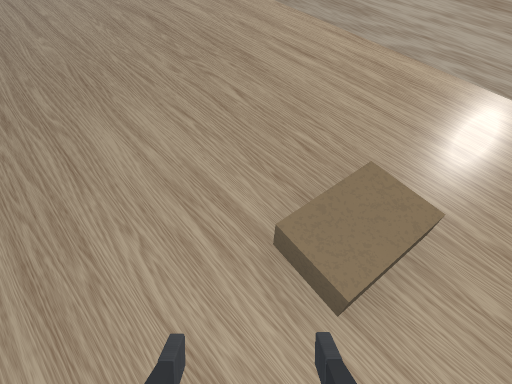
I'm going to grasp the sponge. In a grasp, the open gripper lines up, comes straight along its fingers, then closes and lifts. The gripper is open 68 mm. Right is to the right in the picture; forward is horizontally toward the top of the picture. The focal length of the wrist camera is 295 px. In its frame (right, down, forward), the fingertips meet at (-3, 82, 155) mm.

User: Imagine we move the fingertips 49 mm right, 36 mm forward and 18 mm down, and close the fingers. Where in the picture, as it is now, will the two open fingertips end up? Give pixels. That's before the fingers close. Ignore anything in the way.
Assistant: (274, 293) and (378, 292)

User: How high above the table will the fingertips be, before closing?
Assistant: 15 mm

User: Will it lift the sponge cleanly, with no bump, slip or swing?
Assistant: No

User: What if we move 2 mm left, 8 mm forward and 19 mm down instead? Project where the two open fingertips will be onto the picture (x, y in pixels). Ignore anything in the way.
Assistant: (188, 341) and (304, 340)
